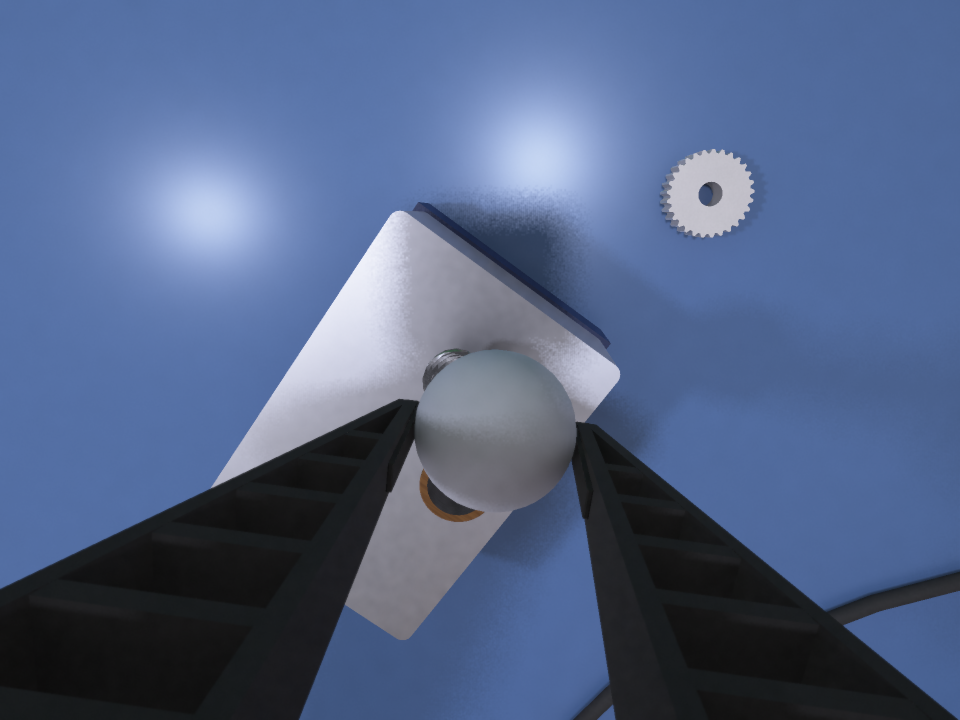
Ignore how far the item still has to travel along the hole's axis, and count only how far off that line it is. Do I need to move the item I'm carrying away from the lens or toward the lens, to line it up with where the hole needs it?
I need to move it away from the lens.
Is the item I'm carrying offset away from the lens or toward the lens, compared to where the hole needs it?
It's offset toward the lens.
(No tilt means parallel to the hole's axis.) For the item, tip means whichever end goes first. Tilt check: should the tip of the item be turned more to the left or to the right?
right
